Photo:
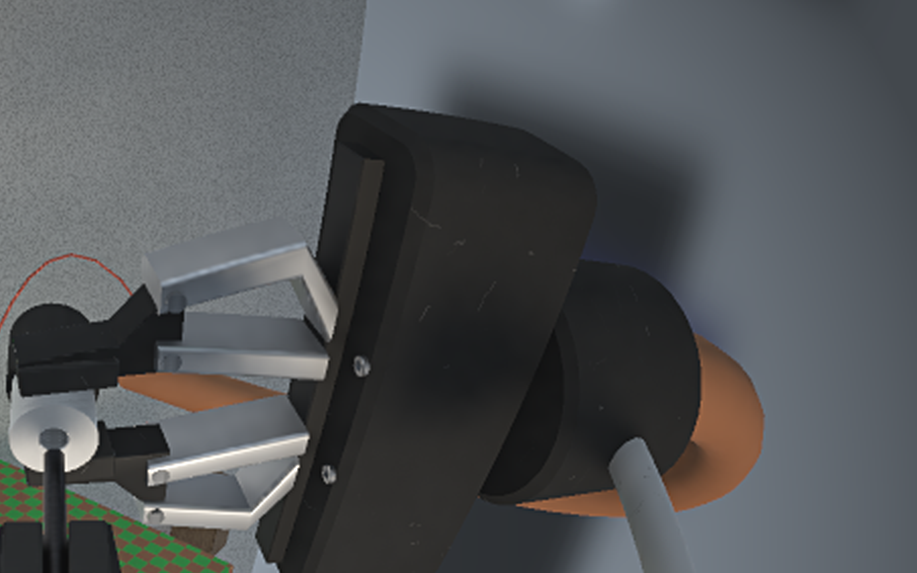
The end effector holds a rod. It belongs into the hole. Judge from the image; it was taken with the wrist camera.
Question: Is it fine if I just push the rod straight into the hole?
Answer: Yes. It's lined up and straight, so guide it straight in.
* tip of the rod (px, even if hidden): (54, 454)
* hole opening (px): (53, 440)
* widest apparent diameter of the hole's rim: 29 px
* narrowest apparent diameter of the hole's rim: 22 px
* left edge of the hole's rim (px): (39, 440)
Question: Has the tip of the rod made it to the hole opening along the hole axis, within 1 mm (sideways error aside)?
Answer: no
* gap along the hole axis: 4.8 mm
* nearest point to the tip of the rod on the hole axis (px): (54, 454)
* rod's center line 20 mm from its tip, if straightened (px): (55, 521)
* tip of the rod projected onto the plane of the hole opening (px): (53, 440)
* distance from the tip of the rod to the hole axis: 0.0 mm
